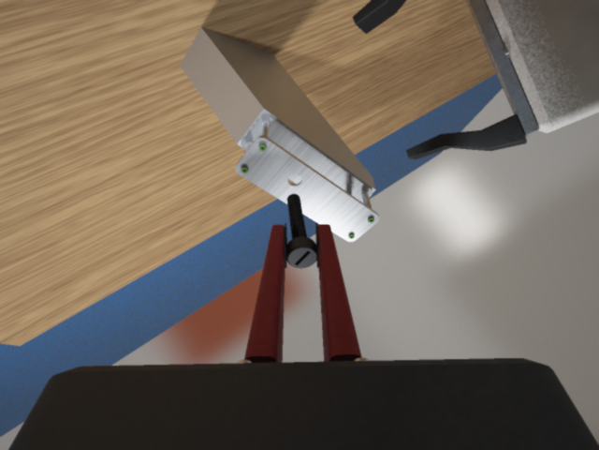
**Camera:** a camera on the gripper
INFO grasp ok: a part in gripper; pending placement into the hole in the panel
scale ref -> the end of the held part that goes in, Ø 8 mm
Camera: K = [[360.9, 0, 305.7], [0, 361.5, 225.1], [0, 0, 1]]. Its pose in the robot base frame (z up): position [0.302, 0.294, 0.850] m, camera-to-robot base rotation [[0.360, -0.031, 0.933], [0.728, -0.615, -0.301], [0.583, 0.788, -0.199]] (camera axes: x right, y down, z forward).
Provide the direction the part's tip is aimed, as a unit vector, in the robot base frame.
[0.70, 0.07, -0.71]

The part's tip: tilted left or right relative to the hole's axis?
left

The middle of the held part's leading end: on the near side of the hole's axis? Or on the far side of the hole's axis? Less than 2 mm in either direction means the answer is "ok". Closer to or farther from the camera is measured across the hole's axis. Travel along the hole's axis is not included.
ok

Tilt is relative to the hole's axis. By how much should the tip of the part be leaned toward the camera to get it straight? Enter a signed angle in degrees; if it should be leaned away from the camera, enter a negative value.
3°

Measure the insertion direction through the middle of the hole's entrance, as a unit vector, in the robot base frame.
[0.71, 0.17, -0.68]

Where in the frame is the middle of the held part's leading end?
(293, 198)

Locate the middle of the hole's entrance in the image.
(294, 180)

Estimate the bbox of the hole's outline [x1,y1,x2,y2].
[287, 174, 302, 186]

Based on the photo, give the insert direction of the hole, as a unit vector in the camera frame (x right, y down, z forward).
[-0.02, -0.66, 0.75]

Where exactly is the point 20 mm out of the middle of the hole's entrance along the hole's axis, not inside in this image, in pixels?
(294, 199)

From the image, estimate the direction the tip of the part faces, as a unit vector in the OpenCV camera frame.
[-0.11, -0.62, 0.78]

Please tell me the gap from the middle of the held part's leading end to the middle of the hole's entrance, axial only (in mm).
20.1

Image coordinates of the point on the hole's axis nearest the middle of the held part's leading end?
(294, 199)

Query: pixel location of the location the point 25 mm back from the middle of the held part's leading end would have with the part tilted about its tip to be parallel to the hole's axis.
(293, 227)

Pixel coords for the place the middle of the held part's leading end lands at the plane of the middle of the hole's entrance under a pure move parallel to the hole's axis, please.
(293, 179)

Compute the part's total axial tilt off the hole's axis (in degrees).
6
